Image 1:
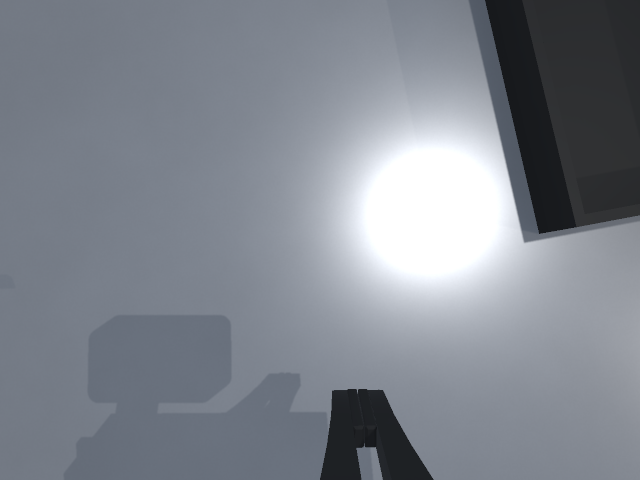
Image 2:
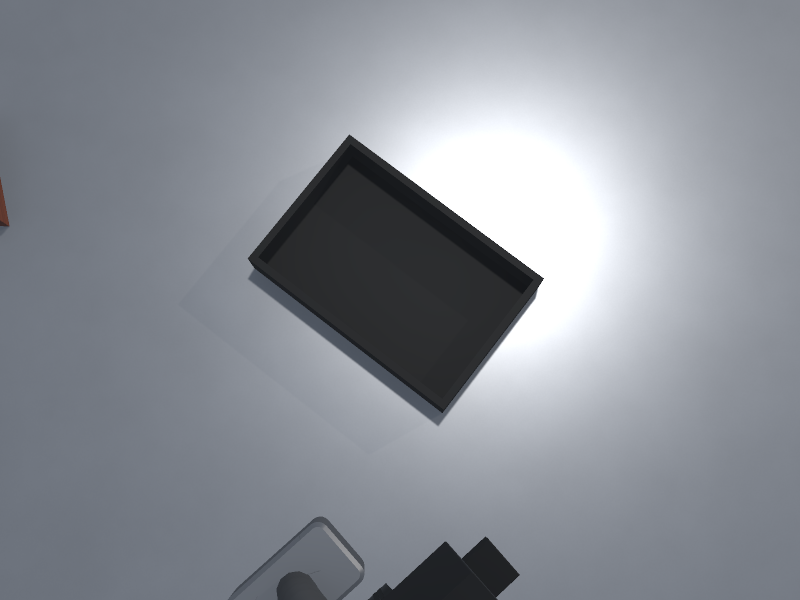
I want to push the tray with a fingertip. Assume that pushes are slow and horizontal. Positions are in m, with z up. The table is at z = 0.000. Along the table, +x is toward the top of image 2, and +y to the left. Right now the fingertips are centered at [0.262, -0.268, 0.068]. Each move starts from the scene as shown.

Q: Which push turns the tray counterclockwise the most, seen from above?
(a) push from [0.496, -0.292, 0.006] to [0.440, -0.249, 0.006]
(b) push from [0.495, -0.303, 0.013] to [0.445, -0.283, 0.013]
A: (a)
